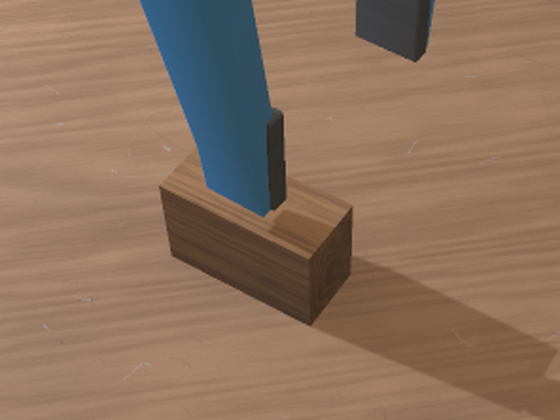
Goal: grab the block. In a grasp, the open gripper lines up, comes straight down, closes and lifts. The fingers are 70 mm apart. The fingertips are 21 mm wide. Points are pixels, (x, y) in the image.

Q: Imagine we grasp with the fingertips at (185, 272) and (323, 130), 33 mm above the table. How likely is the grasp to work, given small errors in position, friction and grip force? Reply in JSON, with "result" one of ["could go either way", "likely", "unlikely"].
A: {"result": "could go either way"}
